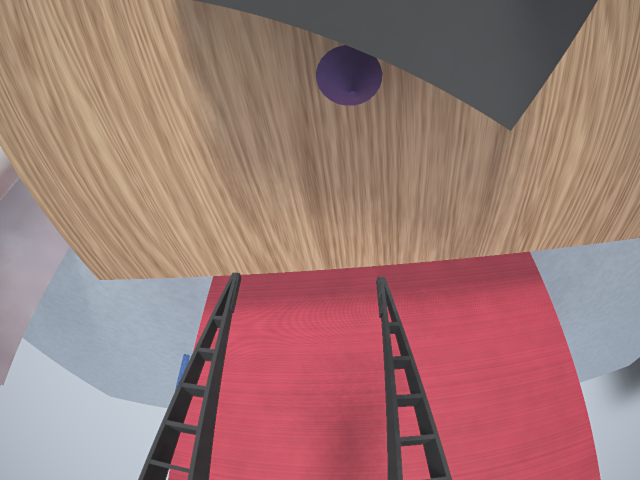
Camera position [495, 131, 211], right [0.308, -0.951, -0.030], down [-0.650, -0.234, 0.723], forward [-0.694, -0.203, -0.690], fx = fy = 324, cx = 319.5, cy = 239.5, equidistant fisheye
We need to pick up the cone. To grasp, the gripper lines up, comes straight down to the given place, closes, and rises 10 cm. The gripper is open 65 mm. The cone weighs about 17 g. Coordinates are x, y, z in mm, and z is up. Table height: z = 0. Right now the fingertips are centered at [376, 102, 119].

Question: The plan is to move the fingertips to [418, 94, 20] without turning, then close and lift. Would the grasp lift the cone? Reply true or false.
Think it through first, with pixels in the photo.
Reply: Open fingertips: [296, 112] and [399, 116]
Their height above the table: 20 mm
Way in: clear.
Between the pads: nothing. They close 6 mm to the side of it.
Answer: false

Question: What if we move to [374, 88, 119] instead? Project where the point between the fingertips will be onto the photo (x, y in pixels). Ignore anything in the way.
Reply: [334, 286]

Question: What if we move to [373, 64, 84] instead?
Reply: [373, 246]

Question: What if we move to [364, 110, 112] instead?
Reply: [286, 277]

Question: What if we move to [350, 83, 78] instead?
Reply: [329, 255]

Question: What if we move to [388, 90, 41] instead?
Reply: [338, 170]

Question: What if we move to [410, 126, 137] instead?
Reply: [264, 247]

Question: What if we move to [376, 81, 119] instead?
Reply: [349, 286]

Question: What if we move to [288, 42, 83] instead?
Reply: [352, 320]
